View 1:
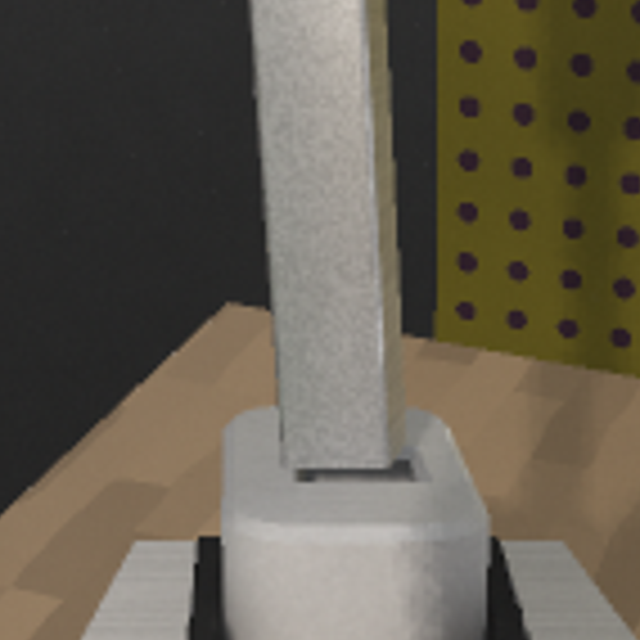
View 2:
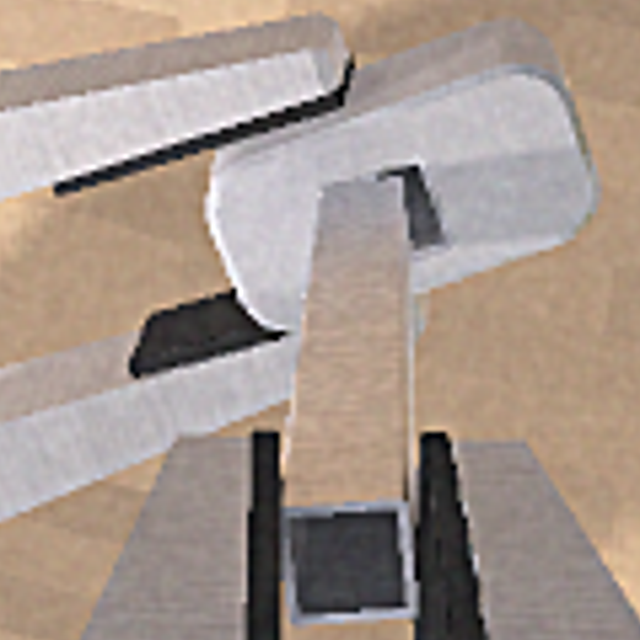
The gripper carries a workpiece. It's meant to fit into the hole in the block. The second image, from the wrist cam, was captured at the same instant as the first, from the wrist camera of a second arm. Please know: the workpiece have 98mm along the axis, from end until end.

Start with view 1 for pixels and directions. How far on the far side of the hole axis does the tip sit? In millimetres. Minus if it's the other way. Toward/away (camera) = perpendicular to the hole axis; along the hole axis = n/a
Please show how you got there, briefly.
View 1: tip at [345, 453], hole at [359, 463]
View 2: tip at [365, 221], hole at [390, 219]
Let g be the gap along the axis, d the offset away from view 1's camera, and s the offset to the right in view 1
s ≈ -1.3 mm
In view 1 it looks 1.0 mm out along the axis: 0.96 g + 0.26 d = 1.0
In view 2 it looks -3.0 mm across the axis (right is positive): 0.98 d + 0.22 s = -3.0
Solving: g = 1.8 mm, d = -2.8 mm
So: -2.8
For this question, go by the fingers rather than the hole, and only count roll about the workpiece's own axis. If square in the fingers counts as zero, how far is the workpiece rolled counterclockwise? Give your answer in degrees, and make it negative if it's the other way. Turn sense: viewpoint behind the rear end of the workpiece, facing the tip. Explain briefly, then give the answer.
Across its tip, its midline runs from [292, 453] to [399, 452]
Square in the fingers, that would run from [294, 451] to [398, 454]
So it's rolled about 7° counterclockwise
So: 7
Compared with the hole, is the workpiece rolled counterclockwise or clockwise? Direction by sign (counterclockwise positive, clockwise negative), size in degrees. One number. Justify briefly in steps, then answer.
Across its tip, its midline runs from [292, 453] to [399, 452]
Matched to the hole, that would run from [291, 457] to [400, 449]
So it's rolled about 15° clockwise
So: -15
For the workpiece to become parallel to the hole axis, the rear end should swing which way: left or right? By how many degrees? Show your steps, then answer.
Tip at [345, 453]
30 mm back along its center line: [325, 119]
If it were straight, that would be at [349, 118]
The difference has a component of 23.5 px left
At about 11.52 px/mm, that's 23.5 / 11.52 = 2.0 mm
Its rear end leans asin(2.0 / 30) = 4° that way, so its tip points right
So: Right, 4 degrees
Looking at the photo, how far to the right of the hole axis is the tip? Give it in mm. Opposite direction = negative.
-1.3
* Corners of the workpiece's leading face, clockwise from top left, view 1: [304, 439], [408, 438], [390, 467], [280, 468]
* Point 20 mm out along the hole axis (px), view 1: [362, 249]
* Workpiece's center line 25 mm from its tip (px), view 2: [362, 282]
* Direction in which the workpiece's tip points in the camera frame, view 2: [0.07, -0.36, 0.93]
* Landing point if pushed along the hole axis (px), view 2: [365, 216]
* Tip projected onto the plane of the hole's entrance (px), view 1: [345, 471]
